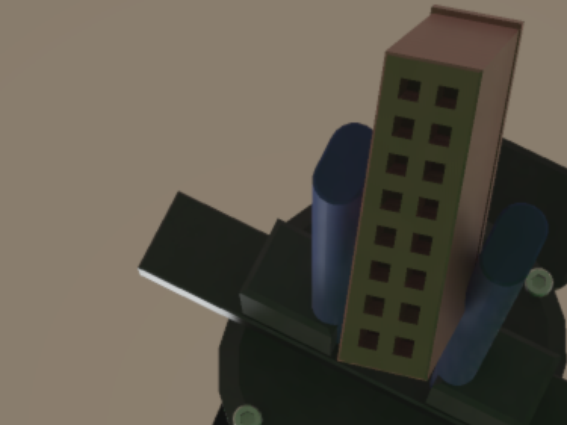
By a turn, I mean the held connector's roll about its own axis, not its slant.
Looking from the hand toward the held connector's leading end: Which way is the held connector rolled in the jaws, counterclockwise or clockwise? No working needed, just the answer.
Clockwise
